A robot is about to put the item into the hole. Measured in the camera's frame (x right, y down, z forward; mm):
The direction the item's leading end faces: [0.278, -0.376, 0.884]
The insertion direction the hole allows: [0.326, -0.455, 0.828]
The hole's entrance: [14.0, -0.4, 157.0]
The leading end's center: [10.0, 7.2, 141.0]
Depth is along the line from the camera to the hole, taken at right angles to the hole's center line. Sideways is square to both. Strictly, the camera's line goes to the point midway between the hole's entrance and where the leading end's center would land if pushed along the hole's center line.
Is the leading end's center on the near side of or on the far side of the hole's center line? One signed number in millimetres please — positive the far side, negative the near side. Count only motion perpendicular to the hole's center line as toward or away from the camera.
-2
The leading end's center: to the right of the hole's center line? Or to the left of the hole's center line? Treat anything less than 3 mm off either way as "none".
none
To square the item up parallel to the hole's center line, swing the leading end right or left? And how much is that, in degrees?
right, 1 degree
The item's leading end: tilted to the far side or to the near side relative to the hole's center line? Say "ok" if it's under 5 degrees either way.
far side
